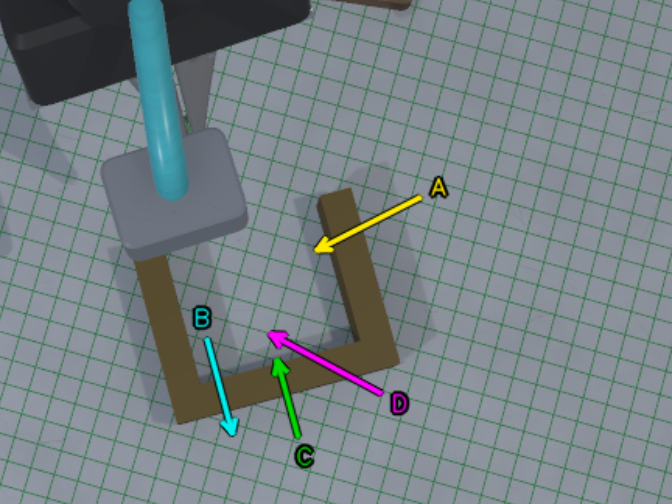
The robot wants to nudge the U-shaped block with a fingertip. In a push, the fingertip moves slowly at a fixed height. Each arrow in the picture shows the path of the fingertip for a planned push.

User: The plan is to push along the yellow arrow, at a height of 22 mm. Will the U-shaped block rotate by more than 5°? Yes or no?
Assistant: Yes
